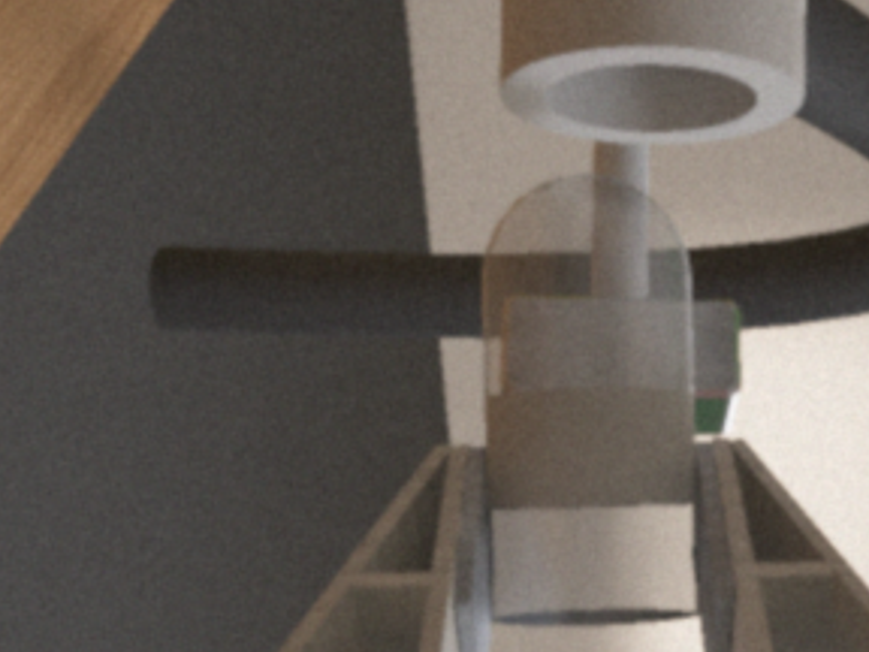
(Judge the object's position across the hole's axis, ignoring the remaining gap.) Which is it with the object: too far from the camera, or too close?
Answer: Too close to the camera, 1.9 mm.
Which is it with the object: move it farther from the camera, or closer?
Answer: Move it farther from the camera, 1.9 mm.
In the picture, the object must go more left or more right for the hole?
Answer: More right
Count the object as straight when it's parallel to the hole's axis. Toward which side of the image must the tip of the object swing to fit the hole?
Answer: Right
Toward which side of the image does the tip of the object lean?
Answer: Left
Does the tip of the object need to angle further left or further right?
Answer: Further right
